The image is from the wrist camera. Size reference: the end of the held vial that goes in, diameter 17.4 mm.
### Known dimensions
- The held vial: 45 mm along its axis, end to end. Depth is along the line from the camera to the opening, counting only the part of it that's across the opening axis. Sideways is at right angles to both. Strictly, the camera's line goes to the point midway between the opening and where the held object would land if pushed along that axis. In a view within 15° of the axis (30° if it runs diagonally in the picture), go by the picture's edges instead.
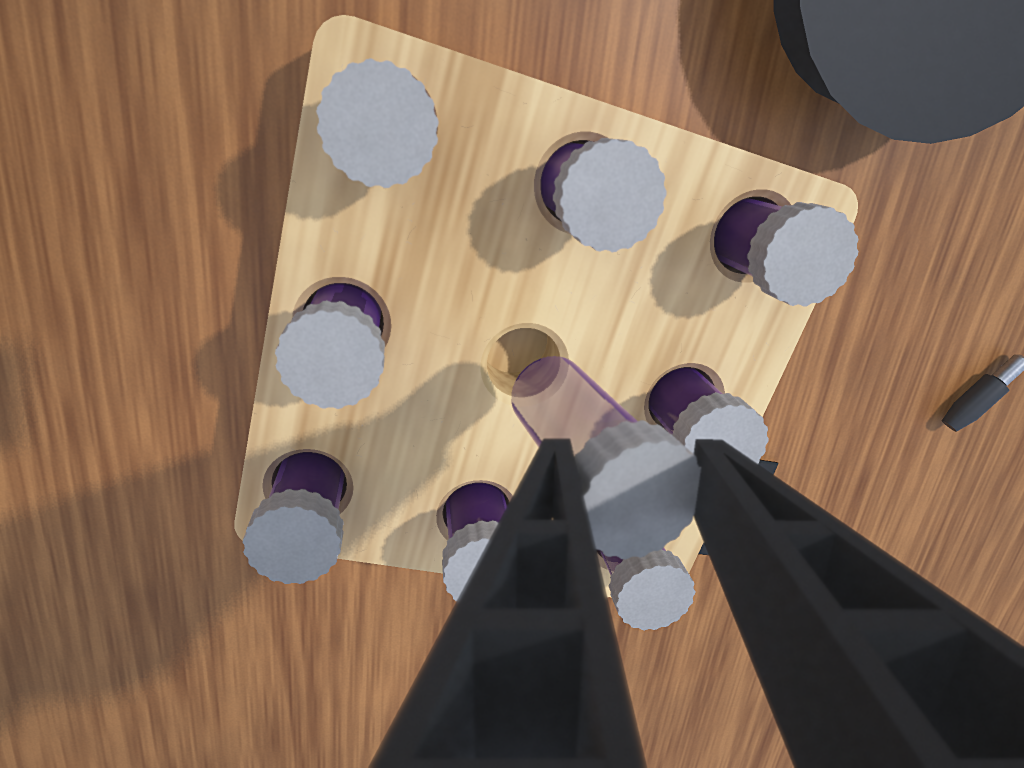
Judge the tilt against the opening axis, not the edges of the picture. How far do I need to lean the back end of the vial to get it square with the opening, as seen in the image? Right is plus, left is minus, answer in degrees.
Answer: -7.7°
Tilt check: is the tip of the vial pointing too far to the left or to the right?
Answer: left
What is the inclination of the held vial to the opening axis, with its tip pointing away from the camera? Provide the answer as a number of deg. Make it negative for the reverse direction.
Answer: -3.6
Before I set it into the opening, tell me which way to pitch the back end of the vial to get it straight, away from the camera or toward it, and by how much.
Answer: Toward the camera by 3.6°
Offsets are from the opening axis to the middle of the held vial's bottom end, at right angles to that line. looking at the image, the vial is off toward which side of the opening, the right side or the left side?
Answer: the right side
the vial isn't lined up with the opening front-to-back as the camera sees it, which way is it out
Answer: forward, toward the camera
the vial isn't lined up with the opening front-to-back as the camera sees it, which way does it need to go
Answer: back, away from the camera
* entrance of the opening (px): [525, 365]
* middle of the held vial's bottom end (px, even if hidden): [547, 391]
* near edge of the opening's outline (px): [509, 333]
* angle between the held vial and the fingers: 16.5°
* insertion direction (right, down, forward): [-0.14, -0.39, 0.91]
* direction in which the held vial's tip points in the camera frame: [-0.29, -0.38, 0.88]
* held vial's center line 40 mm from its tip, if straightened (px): [595, 488]
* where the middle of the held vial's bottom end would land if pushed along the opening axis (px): [528, 352]
